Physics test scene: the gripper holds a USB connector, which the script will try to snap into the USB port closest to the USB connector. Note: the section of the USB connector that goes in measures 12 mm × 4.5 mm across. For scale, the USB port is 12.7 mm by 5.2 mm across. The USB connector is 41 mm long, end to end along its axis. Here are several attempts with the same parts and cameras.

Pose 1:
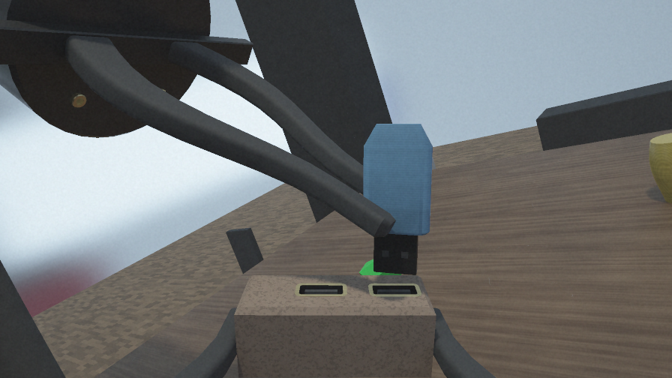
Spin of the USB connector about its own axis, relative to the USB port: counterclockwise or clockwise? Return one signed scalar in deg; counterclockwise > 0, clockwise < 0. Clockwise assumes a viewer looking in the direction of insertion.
-13
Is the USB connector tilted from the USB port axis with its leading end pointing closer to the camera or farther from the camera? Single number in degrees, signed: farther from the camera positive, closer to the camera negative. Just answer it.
-6
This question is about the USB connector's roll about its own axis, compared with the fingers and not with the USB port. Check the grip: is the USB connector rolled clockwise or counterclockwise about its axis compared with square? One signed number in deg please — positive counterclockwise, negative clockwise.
15
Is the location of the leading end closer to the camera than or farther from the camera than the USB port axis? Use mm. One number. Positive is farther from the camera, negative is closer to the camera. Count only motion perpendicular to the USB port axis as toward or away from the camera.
-1.5
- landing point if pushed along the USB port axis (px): (394, 292)

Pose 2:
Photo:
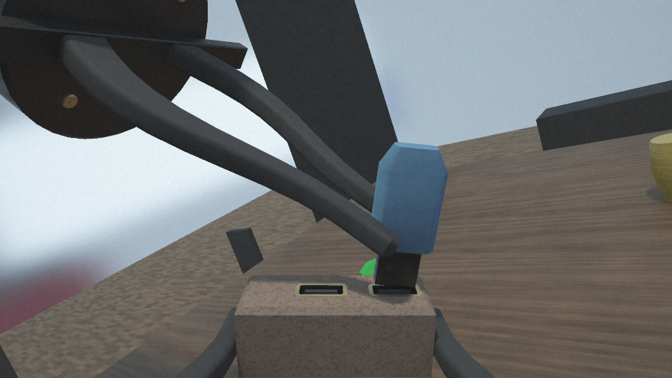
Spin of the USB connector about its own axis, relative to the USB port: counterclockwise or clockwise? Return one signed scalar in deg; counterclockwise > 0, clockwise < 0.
2
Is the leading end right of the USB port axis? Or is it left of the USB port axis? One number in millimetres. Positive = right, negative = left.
-0.3
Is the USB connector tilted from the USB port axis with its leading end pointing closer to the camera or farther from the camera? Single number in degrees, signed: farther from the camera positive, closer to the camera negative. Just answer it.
2
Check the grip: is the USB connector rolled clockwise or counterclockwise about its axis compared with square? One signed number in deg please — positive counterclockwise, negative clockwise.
26
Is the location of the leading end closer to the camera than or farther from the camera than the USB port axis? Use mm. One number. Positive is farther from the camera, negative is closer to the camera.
1.8
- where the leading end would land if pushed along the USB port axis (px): (393, 286)

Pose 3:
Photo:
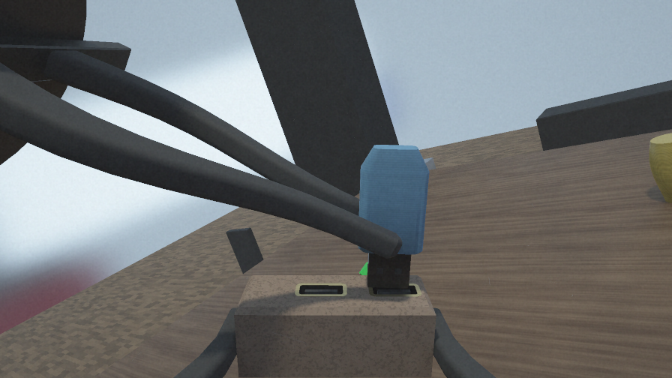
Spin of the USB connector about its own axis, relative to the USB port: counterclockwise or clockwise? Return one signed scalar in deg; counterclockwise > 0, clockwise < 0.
-2
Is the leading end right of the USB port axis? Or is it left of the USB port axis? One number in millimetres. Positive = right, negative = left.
-2.1
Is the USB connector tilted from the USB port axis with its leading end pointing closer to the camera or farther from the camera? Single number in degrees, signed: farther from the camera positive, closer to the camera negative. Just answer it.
1
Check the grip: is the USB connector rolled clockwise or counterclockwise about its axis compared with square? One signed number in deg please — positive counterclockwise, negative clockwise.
-2
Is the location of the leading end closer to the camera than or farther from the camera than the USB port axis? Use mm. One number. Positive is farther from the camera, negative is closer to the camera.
1.5
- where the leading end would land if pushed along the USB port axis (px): (387, 286)

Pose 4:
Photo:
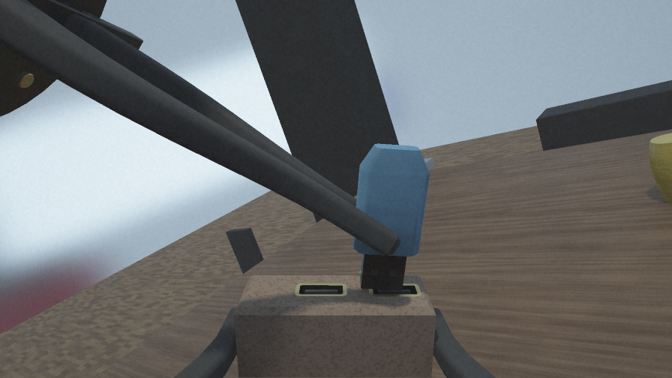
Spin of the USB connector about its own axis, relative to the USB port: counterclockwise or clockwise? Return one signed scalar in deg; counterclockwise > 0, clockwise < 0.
1
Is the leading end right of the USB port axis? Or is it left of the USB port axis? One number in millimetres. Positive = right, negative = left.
-4.0
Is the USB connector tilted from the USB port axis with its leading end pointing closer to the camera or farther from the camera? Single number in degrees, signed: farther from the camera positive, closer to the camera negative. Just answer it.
1
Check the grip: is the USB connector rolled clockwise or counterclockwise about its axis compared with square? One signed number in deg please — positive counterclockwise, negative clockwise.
0
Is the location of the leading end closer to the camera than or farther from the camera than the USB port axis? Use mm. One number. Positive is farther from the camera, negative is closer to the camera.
-0.6
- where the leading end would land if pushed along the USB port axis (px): (380, 289)
